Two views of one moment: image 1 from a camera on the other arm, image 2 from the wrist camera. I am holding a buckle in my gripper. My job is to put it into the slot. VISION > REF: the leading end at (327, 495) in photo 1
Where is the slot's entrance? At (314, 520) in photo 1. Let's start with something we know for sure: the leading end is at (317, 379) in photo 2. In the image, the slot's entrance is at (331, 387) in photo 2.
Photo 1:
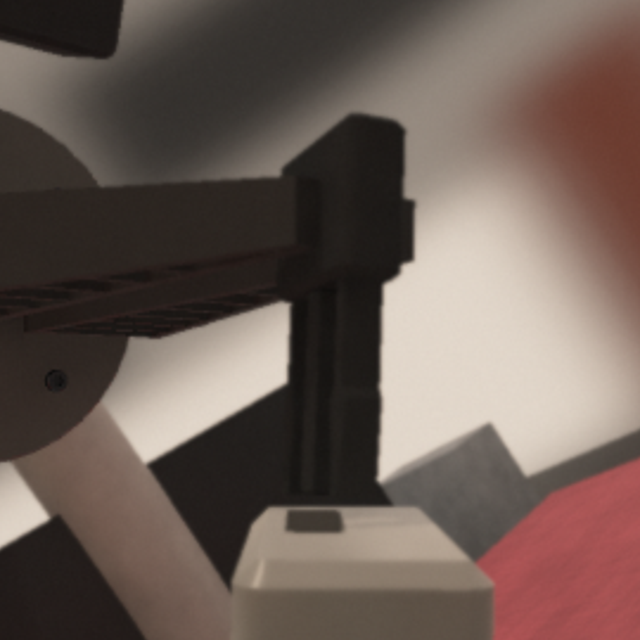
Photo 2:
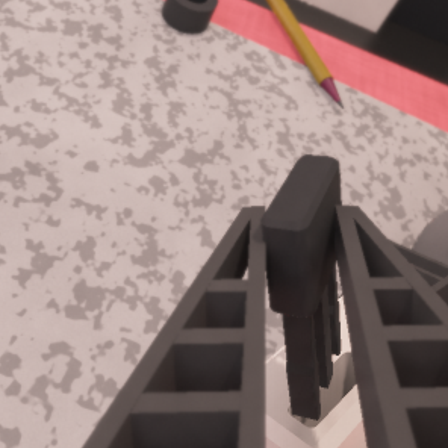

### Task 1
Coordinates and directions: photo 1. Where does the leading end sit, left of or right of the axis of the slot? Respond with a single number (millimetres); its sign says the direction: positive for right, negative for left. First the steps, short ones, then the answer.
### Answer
Leading end at (327, 495), slot at (314, 520)
Gap along the axis ≈ 2.7 mm
Pushed straight in, it lands at (326, 517)
Its miss has a component of 12.3 px right
Scale that way ≈ 8.16 px/mm
Offset = 12.3 / 8.16 = 1.5 mm
Answer: 1.5
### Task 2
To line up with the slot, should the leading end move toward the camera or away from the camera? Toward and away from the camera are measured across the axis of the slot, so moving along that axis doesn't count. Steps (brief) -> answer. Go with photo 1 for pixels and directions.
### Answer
Photo 1: leading end at (327, 495), slot at (314, 520)
Photo 2: leading end at (317, 379), slot at (331, 387)
Let g be the gap along the axis, d the offset away from photo 1's camera, and s the offset to the right in photo 1
s ≈ 1.5 mm
In photo 1 it looks 3.0 mm out along the axis: 0.99 g + 0.13 d = 3.0
In photo 2 it looks 1.1 mm out along the axis: 0.72 g - 0.56 d + 0.41 s = 1.1
Solving: g = 2.7 mm, d = 2.6 mm
Answer: toward
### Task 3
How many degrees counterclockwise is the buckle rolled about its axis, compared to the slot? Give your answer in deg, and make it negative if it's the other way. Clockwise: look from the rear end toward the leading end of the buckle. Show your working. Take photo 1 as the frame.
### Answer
Across its leading end, its midline runs from (306, 494) to (347, 496)
Matched to the slot, that would run from (305, 494) to (349, 496)
So it's rolled about 21° counterclockwise
Answer: 21
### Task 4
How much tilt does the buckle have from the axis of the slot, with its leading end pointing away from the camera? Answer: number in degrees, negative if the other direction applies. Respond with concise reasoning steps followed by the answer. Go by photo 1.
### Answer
If it were straight, the buckle would be seen about 84° from end-on
It's seen about 89° from end-on
Its rear end leans 89 - 84 = 5° away from the camera, so its leading end points toward the camera
Answer: -5
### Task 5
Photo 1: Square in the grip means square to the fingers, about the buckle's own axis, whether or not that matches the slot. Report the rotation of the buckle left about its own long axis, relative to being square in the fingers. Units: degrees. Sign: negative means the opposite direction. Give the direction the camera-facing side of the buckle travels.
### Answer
20
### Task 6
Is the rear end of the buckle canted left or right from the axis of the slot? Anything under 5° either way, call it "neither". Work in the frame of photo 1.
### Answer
neither
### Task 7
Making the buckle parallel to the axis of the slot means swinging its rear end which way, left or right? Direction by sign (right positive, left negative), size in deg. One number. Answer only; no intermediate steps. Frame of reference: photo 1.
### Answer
-2
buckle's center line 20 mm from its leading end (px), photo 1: (332, 335)
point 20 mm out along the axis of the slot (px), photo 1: (316, 355)
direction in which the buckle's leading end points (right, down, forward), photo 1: [-0.04, 0.99, -0.10]
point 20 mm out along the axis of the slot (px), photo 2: (333, 303)
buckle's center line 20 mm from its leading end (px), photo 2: (311, 298)
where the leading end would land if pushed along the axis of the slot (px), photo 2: (317, 390)
